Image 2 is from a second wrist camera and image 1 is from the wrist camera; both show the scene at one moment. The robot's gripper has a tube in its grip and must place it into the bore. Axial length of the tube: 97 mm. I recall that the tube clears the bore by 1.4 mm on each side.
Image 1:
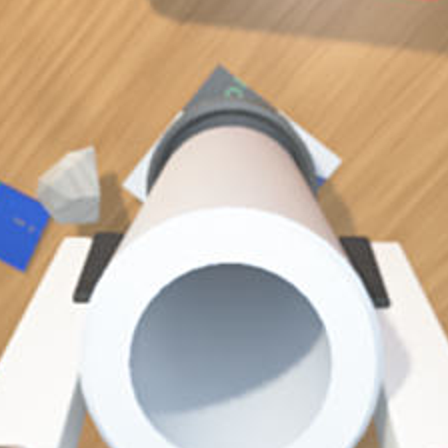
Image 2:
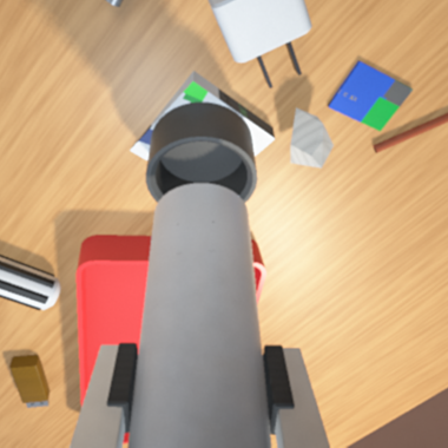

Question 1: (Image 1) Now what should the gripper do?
It's lined up and straight, so guide it straight in.
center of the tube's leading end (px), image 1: (231, 200)
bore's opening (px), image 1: (231, 187)
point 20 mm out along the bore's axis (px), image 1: (231, 202)
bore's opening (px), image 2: (201, 181)
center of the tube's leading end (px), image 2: (201, 217)
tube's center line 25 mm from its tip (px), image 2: (201, 271)
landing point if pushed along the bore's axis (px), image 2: (201, 181)
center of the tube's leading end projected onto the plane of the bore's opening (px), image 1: (231, 185)
